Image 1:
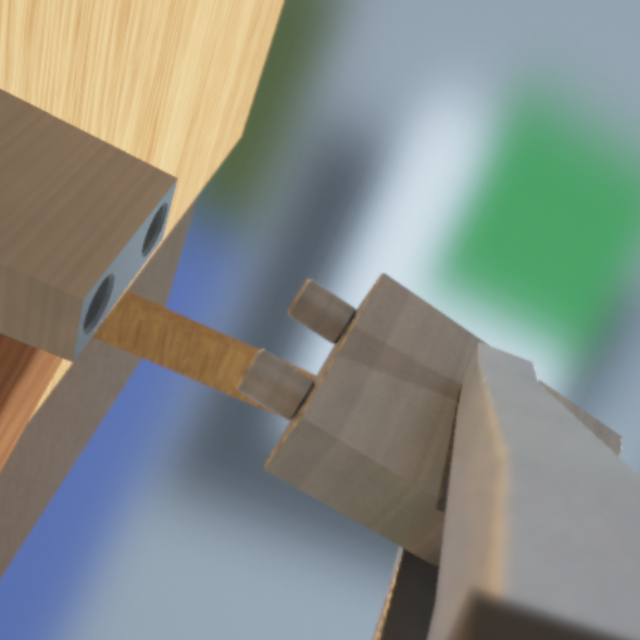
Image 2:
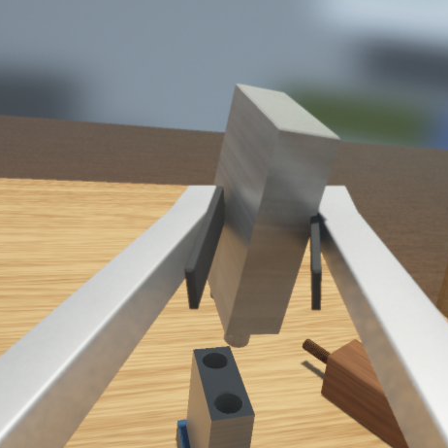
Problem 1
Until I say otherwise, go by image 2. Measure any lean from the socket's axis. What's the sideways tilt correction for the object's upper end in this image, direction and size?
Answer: Left, 7°
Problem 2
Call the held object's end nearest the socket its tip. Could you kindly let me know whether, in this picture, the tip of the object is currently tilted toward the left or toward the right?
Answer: The tip is tilted toward the left.
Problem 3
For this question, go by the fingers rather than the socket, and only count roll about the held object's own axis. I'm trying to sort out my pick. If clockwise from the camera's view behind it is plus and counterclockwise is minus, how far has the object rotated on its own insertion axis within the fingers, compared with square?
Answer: -22°
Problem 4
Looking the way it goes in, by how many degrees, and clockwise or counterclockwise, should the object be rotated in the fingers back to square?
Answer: It should be rotated 22° clockwise back to square.
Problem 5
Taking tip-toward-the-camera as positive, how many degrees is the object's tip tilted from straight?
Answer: -5 degrees
